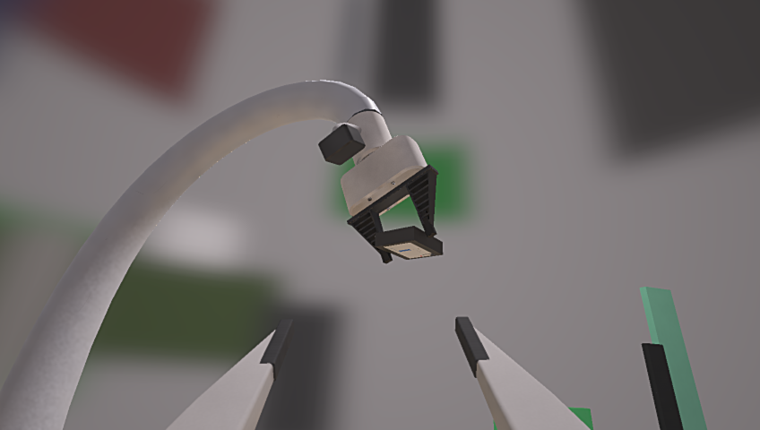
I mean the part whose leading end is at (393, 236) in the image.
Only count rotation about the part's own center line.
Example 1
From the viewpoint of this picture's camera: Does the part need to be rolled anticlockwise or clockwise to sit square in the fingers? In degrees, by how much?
anticlockwise, 21°
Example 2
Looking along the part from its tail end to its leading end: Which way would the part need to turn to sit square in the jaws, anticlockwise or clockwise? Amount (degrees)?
clockwise, 21°
